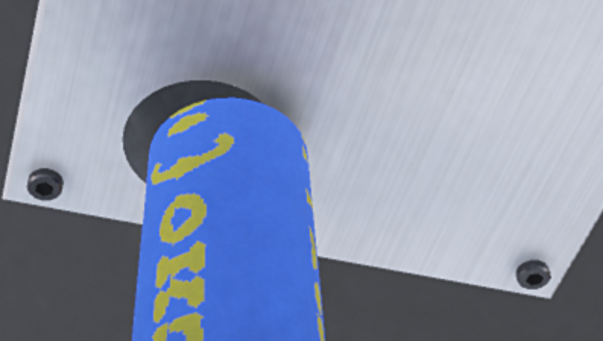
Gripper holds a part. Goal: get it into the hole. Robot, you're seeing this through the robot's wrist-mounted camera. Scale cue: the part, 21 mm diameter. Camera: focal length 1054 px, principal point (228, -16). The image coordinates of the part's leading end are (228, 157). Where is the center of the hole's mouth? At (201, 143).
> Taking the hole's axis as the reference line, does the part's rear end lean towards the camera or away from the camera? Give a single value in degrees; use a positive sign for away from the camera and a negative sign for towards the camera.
1.4
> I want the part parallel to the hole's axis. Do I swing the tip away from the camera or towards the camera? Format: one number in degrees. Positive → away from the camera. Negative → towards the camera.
1.4
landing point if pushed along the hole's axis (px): (228, 140)
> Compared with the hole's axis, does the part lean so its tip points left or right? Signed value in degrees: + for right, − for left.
0.0
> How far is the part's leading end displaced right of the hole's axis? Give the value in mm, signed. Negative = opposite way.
3.6
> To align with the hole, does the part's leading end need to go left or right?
left
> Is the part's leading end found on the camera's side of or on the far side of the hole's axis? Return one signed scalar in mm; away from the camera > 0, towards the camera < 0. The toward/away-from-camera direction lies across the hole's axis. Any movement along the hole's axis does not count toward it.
-0.5
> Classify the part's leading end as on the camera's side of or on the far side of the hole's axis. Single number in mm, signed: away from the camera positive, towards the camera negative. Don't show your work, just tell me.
-0.5
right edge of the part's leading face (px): (307, 158)
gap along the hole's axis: 3.4 mm
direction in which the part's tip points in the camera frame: [0.00, -0.55, 0.84]
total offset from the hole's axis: 3.7 mm
